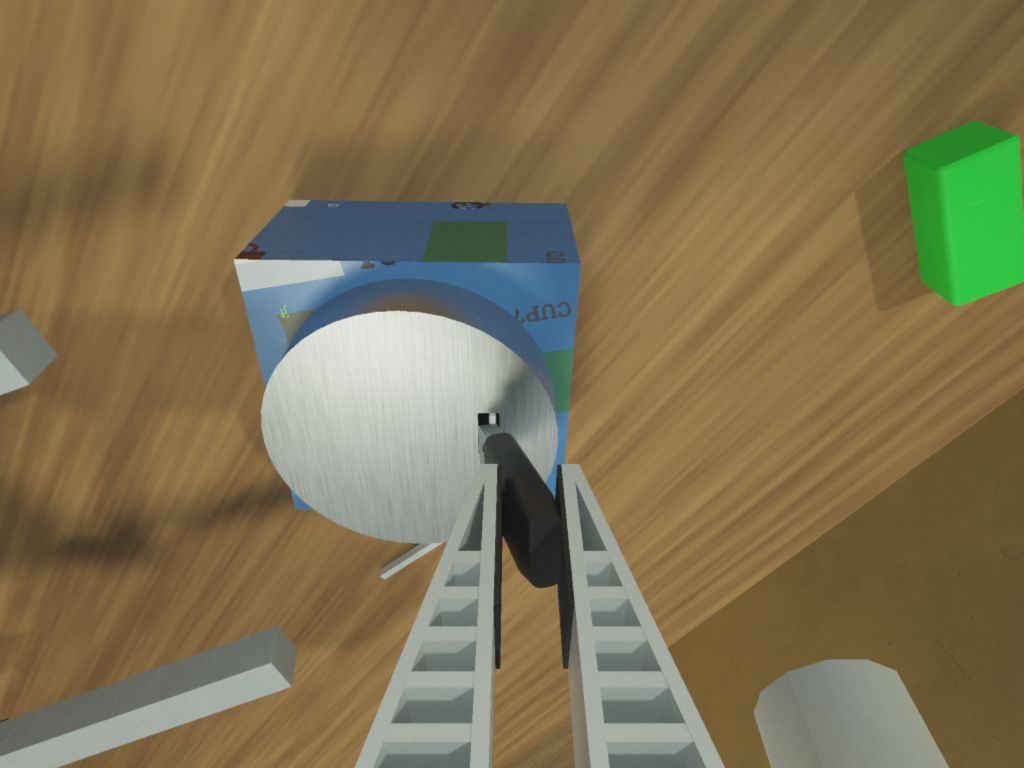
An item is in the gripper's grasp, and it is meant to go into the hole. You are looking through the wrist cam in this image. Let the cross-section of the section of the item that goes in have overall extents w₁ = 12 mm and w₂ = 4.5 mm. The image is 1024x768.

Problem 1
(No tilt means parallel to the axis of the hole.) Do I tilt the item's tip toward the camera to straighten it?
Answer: Yes.
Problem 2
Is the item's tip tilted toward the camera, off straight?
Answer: No.
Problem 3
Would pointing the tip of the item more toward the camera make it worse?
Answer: No
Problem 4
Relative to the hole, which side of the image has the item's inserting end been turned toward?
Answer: Left
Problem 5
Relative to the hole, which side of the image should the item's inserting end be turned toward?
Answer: Right
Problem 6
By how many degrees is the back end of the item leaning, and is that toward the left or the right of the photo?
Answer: 13°, toward the right.
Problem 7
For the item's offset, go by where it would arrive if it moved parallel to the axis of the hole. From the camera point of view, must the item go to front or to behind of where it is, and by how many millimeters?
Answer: To front, 1.6 mm
